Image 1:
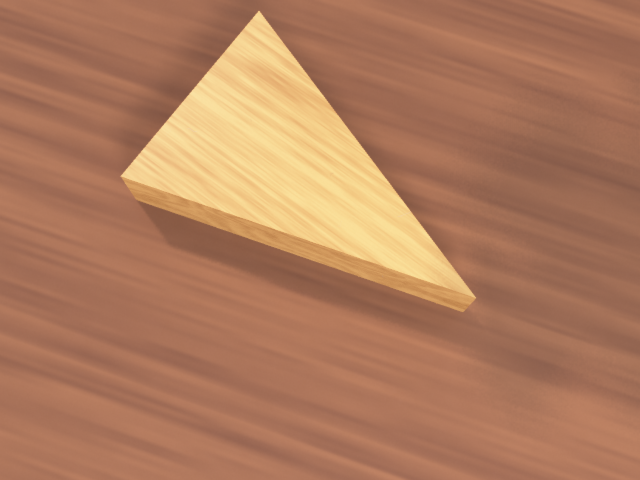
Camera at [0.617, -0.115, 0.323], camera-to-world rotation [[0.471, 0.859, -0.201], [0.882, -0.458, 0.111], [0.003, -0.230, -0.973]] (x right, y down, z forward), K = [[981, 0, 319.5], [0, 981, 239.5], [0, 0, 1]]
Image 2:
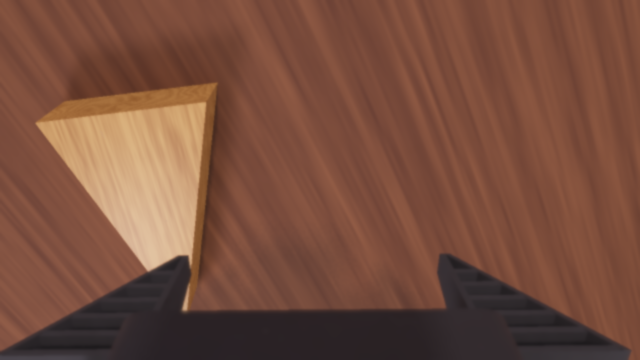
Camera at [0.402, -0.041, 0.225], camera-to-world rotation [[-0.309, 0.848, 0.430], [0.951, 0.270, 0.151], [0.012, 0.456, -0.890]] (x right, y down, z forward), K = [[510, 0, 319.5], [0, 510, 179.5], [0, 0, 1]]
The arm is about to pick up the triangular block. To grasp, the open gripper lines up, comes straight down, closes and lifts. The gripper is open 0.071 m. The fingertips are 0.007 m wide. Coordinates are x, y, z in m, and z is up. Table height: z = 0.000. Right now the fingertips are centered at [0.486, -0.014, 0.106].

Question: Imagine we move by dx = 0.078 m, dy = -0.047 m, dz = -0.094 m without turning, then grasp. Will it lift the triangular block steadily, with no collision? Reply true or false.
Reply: true

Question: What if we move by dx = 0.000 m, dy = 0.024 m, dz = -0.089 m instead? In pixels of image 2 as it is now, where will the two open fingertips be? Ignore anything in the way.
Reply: [285, 157] and [443, 157]
